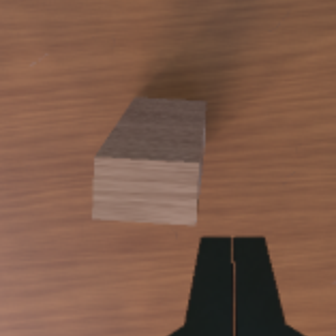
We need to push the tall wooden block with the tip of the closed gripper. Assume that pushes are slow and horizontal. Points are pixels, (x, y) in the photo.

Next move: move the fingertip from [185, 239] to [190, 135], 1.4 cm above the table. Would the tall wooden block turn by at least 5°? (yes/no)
yes

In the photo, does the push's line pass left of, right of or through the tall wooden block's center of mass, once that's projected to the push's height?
Right of it

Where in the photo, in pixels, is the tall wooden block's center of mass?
[159, 149]

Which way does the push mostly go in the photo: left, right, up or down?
up
